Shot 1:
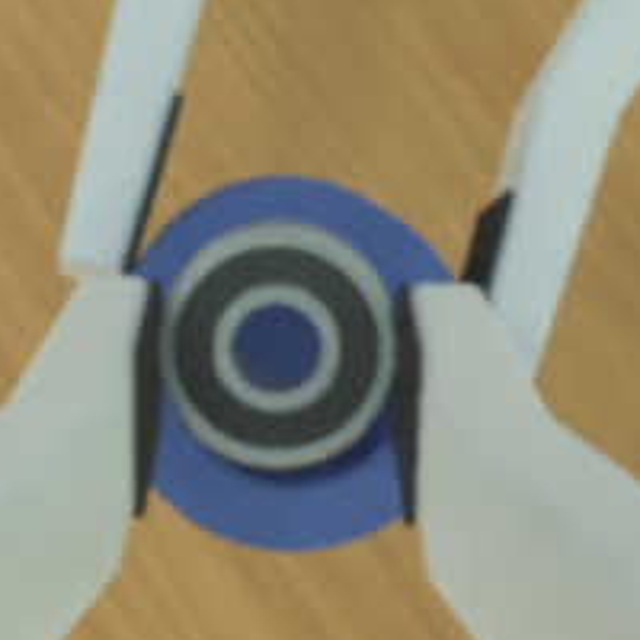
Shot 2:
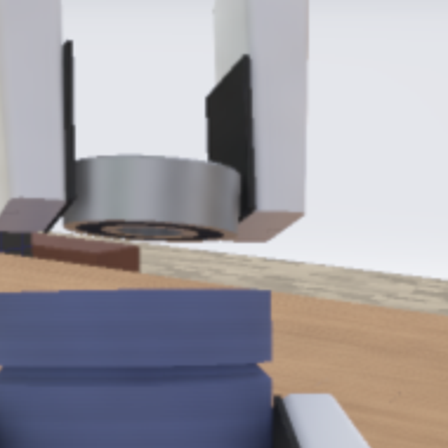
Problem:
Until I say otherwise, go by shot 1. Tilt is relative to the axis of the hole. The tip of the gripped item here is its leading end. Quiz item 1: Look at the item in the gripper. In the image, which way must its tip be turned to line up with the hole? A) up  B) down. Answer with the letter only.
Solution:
B

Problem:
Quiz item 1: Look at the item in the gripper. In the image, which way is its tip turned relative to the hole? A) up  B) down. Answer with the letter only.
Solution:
A

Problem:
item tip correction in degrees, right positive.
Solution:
-5

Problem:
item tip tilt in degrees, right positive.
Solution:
5

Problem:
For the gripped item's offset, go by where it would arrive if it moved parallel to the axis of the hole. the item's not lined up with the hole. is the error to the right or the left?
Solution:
to the left

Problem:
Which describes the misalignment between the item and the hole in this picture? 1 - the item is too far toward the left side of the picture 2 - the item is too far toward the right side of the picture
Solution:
1

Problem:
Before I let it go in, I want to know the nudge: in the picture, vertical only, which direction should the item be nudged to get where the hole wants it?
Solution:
Down
